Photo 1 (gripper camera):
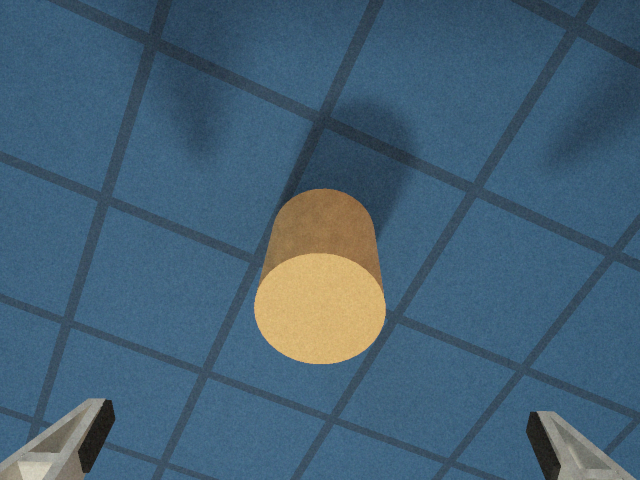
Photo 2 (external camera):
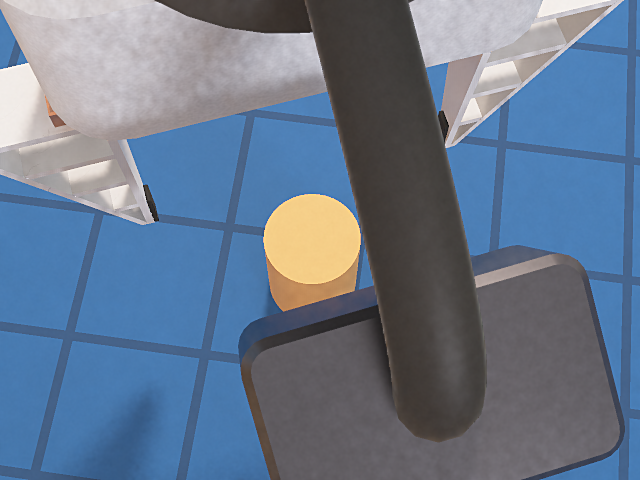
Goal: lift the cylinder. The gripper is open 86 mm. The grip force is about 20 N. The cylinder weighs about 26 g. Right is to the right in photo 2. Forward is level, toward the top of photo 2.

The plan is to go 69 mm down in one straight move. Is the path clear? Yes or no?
No
